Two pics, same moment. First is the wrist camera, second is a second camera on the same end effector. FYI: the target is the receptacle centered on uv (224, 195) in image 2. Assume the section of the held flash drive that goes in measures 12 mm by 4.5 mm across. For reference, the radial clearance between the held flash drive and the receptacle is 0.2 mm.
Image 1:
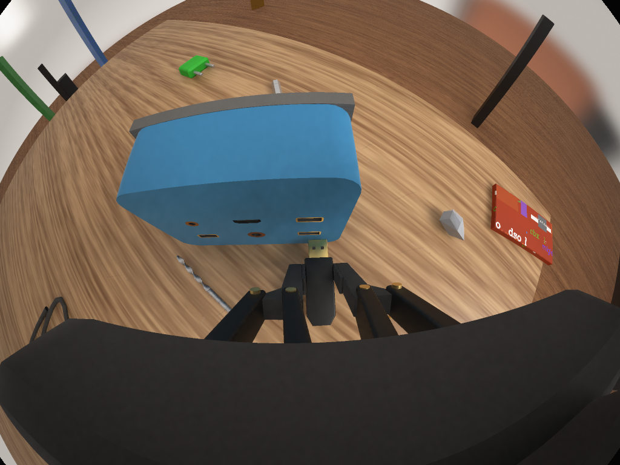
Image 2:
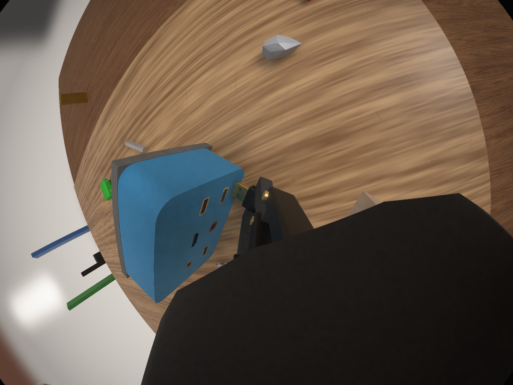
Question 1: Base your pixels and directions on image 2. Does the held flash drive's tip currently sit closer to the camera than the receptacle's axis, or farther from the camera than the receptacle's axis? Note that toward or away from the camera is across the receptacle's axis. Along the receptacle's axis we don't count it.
Farther
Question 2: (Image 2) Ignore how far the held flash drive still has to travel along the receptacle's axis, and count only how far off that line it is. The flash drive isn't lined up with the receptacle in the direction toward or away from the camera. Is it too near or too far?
Too far
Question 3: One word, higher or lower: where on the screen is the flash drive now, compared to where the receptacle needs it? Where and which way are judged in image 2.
higher
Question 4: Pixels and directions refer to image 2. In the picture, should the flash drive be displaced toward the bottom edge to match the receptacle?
Yes
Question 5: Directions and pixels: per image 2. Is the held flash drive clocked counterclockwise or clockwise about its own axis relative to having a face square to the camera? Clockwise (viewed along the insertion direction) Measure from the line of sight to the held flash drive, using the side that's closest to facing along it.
Counterclockwise
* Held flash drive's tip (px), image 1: (317, 240)
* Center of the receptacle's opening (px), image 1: (309, 233)
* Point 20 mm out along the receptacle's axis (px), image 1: (310, 265)
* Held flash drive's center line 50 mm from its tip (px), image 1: (321, 319)
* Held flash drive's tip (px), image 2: (234, 187)
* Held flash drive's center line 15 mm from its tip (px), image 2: (250, 197)
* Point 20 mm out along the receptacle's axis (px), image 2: (245, 209)
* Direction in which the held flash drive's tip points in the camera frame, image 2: [-0.84, -0.50, 0.24]
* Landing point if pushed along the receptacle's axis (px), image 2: (232, 186)
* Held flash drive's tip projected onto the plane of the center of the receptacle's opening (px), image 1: (317, 237)
